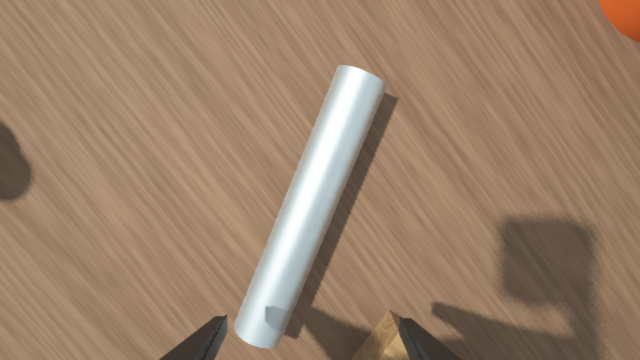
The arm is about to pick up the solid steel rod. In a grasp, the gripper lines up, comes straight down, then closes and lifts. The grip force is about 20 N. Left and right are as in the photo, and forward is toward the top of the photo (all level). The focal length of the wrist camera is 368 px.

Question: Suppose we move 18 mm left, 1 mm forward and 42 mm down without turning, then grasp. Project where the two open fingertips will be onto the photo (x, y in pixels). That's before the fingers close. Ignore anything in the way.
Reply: [211, 282] and [345, 284]

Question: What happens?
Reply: It swings in the fingers, since they grip too far from its center of mass.

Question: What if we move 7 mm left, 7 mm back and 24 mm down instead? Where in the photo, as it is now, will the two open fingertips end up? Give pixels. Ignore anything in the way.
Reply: [226, 312] and [373, 314]

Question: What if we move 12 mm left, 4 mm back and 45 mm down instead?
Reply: [224, 290] and [356, 291]

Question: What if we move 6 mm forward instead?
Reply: [227, 310] and [399, 312]

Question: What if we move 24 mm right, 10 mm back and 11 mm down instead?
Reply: [288, 332] and [447, 334]

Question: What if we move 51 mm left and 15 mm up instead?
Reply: [76, 344] and [268, 346]
